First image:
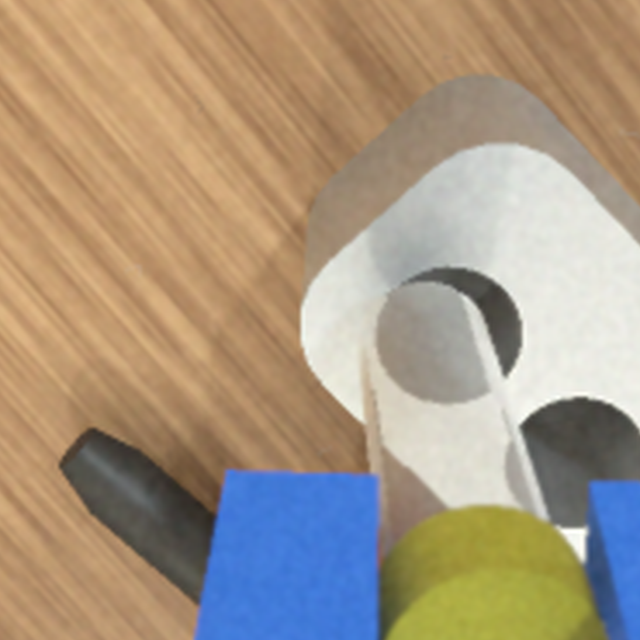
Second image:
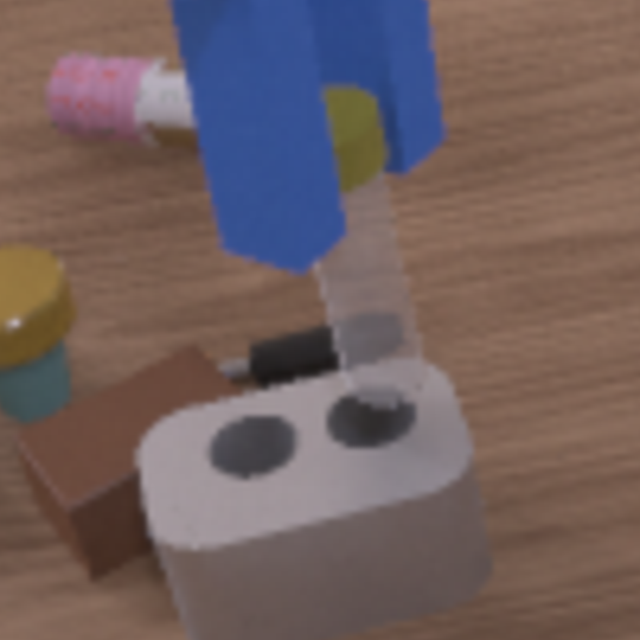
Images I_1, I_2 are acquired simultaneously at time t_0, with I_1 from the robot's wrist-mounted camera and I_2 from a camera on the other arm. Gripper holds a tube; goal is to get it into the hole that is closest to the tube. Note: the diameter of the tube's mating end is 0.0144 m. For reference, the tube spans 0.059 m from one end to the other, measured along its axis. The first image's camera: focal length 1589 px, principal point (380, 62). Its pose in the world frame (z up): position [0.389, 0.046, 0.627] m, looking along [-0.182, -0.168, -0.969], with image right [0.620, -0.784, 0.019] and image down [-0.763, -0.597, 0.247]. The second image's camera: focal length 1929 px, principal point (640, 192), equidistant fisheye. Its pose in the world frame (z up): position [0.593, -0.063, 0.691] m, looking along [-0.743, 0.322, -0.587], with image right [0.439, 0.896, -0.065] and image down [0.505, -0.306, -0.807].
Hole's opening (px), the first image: (449, 336)
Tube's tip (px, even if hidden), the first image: (421, 340)
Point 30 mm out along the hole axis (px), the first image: (468, 467)
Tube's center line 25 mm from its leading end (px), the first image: (446, 452)
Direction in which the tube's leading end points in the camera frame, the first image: [-0.07, -0.25, 0.97]
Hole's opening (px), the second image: (370, 417)
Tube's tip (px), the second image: (386, 381)
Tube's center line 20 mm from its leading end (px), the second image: (366, 297)
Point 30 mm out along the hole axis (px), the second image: (343, 287)
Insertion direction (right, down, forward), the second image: [0.07, 0.81, 0.59]
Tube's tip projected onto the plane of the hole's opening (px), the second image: (392, 408)
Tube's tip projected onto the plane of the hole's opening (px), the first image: (418, 316)
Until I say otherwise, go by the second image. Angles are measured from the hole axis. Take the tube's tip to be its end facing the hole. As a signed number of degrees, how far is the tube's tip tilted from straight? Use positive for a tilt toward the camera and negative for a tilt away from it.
-2°
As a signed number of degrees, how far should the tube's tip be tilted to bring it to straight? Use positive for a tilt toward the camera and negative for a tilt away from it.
+2°
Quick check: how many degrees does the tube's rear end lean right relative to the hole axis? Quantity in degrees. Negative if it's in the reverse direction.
-2
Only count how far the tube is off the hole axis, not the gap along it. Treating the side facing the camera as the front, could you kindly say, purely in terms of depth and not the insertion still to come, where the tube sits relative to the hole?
Behind it
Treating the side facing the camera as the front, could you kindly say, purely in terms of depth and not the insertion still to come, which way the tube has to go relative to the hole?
Toward the front
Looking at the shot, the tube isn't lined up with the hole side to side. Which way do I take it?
Left
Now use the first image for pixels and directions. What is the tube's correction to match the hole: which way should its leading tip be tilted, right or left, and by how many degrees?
Right, 3 degrees
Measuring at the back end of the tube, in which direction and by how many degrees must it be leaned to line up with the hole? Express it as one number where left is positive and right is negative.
+3°
